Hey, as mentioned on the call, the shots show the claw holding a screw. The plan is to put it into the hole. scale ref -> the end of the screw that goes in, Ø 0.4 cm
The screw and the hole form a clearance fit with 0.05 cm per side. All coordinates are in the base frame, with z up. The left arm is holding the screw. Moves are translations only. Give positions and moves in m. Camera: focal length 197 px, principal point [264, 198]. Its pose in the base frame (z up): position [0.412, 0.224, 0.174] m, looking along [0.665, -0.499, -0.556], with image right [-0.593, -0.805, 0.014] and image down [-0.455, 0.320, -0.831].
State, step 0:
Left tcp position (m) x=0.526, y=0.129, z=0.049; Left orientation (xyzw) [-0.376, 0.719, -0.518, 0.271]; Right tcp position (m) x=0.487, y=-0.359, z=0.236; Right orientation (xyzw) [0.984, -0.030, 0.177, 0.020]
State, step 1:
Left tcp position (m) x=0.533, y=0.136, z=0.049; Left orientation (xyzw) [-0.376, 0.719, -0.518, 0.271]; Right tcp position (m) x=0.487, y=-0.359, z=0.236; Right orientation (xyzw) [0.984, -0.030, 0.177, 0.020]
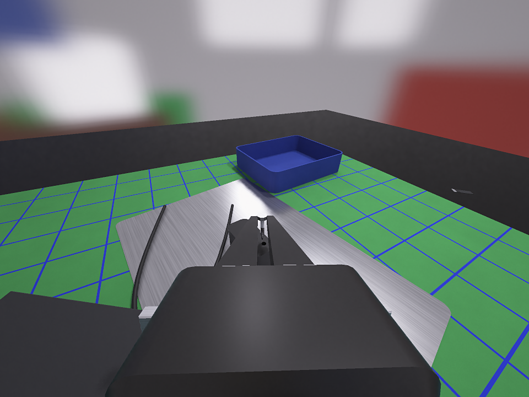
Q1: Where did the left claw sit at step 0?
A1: x=0.526, y=0.129, z=0.049
